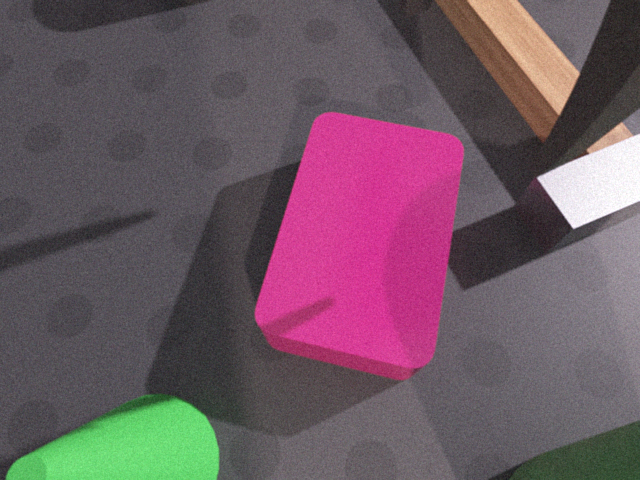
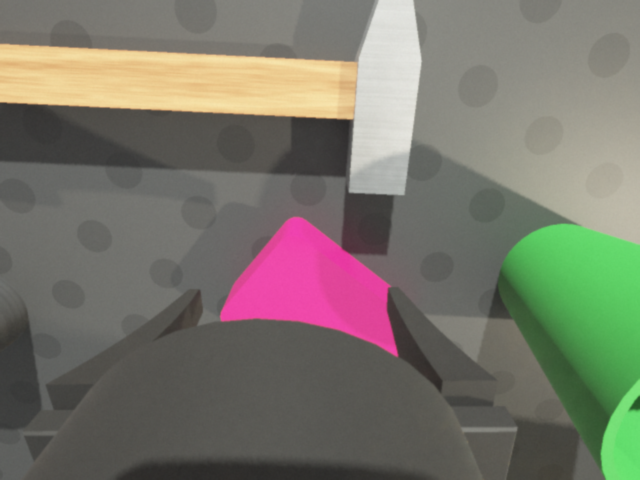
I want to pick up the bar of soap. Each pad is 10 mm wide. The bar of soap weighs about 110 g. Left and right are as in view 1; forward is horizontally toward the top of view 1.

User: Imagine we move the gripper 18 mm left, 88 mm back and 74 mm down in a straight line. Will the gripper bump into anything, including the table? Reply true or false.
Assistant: true
